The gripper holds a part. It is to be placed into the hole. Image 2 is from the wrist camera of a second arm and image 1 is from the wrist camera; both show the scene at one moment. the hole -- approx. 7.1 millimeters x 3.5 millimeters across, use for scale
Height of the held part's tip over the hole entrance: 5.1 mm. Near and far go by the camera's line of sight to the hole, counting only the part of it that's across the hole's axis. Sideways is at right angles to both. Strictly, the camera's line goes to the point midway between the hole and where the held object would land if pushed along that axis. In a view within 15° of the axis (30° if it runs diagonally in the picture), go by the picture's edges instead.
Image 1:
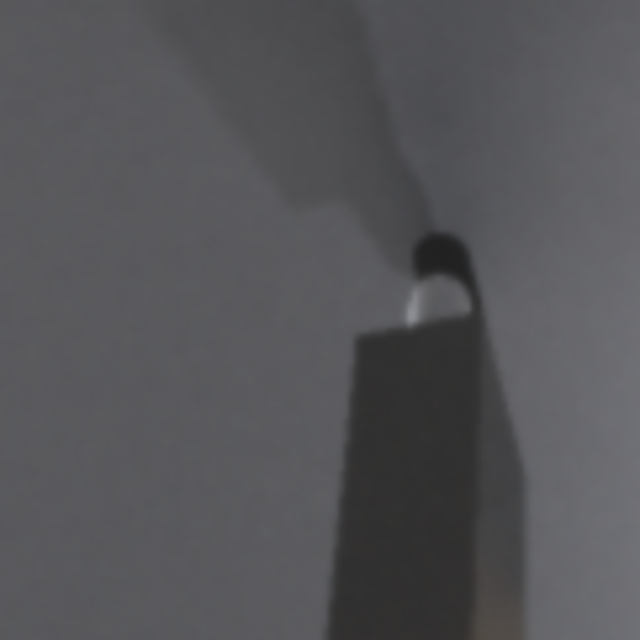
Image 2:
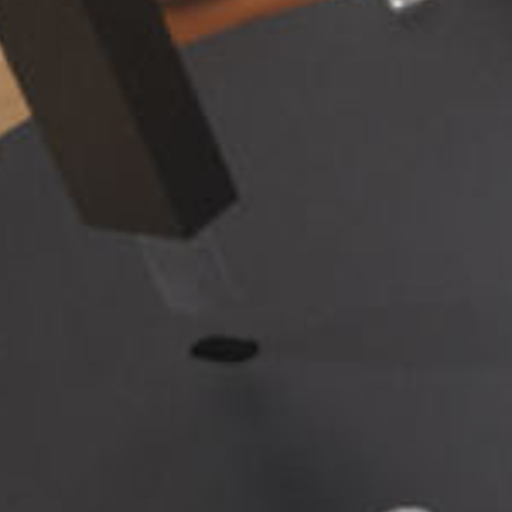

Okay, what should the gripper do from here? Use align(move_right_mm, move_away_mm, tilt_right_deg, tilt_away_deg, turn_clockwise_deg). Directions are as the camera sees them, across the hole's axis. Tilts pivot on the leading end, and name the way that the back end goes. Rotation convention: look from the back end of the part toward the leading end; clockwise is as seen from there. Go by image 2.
align(0.0, -0.1, -1, 0, 0)
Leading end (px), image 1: (446, 325)
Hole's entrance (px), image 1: (447, 284)
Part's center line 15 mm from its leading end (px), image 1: (440, 460)
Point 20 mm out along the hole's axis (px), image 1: (443, 457)
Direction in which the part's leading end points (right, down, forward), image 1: [0.01, -0.37, 0.93]
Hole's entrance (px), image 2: (224, 349)
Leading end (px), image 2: (203, 304)
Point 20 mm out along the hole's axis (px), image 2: (138, 160)
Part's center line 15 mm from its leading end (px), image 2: (138, 159)
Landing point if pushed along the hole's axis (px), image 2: (224, 349)
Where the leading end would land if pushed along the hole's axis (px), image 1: (447, 285)
